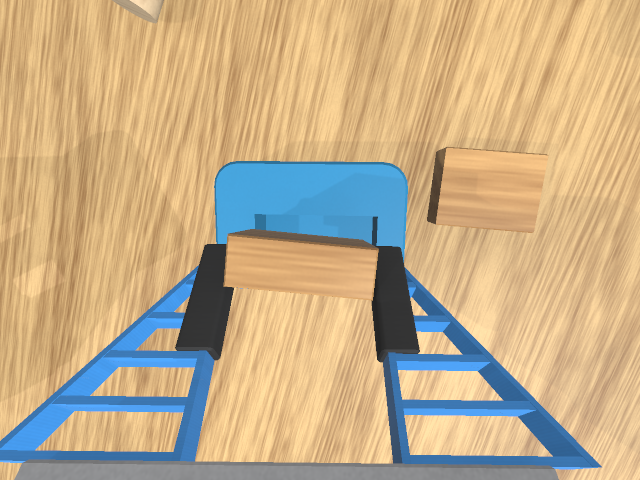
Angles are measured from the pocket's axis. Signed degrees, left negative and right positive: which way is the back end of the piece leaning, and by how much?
+3.9°
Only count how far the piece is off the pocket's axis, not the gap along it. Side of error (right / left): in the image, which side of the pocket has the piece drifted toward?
Left
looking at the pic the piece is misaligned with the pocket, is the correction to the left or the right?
to the right
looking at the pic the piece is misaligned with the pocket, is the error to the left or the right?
to the left
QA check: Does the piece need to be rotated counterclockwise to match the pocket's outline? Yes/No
Yes
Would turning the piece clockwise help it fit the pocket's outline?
No.
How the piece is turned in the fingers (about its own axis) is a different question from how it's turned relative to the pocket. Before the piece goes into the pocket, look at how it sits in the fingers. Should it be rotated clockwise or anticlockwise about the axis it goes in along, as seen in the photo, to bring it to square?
It should be rotated anticlockwise.
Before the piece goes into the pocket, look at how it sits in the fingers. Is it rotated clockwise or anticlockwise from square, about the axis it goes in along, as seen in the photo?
It's rotated clockwise from square.
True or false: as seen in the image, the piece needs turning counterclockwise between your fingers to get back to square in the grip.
True
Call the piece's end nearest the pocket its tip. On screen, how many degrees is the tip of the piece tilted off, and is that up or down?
4.3°, down
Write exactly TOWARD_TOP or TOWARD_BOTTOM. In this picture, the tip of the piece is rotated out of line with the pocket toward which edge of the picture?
TOWARD_BOTTOM
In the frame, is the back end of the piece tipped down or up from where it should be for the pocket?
up
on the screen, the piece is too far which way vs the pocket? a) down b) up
a
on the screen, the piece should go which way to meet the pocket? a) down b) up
b
